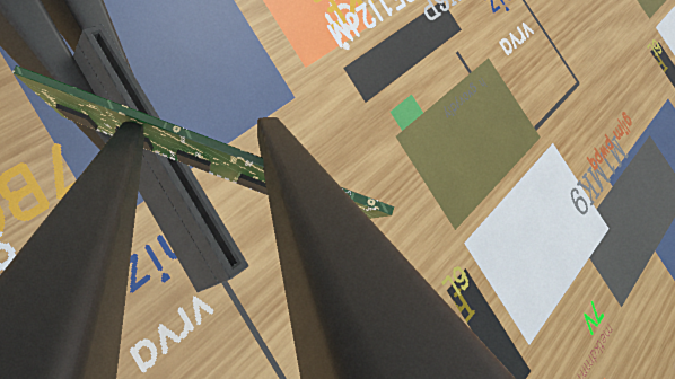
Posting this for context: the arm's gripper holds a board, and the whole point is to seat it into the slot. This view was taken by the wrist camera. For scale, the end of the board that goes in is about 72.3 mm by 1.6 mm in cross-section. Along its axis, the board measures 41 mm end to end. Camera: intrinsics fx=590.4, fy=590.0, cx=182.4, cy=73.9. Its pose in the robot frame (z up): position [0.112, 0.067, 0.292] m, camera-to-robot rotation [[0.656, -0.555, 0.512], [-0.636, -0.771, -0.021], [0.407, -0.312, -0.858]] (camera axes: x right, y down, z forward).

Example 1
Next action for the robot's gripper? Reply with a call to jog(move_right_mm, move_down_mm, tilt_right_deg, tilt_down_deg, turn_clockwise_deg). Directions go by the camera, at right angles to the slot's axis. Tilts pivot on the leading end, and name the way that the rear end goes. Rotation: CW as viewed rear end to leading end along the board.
jog(-5.5, -9.8, 21, -13, 38)

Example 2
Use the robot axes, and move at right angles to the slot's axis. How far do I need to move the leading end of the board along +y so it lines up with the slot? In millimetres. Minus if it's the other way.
10.6

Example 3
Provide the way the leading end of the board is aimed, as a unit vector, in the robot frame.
[0.36, -0.25, -0.90]

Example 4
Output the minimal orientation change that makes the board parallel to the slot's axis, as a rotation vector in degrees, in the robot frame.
[7, 24, -4]

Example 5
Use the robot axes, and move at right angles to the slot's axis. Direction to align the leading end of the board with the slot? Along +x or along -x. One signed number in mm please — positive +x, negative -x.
3.4

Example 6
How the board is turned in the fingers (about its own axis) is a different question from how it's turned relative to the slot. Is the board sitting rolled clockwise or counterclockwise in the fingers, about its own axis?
Clockwise

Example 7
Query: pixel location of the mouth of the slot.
(162, 142)

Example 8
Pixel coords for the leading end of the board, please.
(197, 165)

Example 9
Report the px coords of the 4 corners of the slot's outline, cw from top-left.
(95, 37), (101, 35), (235, 258), (230, 262)

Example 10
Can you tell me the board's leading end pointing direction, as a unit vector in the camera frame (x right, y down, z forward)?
[0.03, 0.27, 0.96]

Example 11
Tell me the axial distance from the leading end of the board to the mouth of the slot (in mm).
11.7 mm

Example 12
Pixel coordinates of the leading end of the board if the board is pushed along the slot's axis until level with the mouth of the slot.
(181, 179)

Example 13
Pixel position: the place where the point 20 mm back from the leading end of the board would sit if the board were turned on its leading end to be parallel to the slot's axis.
(230, 135)
